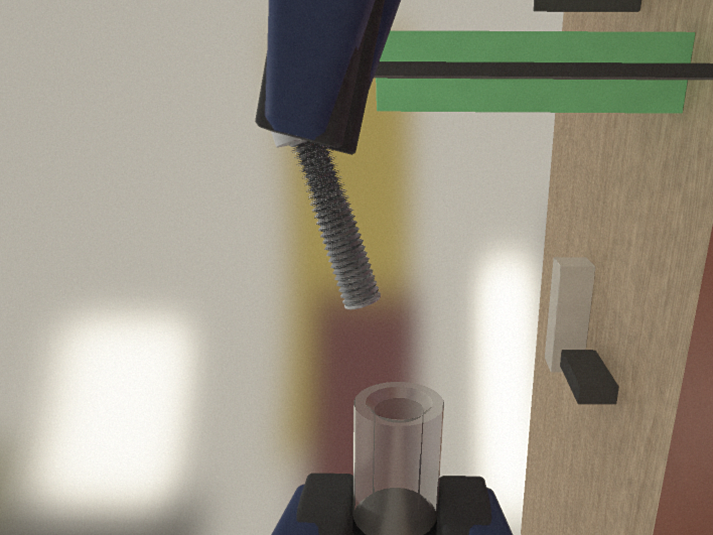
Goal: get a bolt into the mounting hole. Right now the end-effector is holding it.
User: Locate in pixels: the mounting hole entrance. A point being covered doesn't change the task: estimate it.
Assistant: (399, 402)

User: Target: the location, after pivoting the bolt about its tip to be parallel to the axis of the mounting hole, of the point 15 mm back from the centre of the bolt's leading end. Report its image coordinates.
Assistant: (364, 204)

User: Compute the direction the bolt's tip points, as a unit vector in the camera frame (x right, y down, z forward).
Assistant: [0.27, 0.92, 0.27]

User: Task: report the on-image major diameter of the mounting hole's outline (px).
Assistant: 50 px

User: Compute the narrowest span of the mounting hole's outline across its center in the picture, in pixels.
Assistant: 24 px

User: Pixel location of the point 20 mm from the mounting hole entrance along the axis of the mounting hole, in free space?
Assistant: (404, 266)

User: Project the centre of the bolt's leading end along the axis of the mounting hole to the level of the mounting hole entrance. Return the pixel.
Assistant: (362, 373)

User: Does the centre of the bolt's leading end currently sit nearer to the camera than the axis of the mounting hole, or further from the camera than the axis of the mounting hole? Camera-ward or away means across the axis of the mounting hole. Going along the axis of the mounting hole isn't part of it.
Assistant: Further

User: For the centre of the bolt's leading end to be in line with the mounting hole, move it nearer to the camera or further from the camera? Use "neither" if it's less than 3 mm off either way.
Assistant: Nearer

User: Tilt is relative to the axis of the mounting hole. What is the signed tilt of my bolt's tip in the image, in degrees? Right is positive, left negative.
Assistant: 18°

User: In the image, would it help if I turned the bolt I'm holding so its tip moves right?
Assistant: No

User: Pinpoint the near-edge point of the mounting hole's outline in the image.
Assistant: (400, 414)

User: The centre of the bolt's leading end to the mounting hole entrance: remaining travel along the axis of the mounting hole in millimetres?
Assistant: 11.9 mm

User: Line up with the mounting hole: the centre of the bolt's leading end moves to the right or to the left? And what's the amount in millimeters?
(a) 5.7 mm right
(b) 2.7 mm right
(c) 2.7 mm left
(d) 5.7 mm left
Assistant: a

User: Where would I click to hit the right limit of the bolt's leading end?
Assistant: (381, 297)
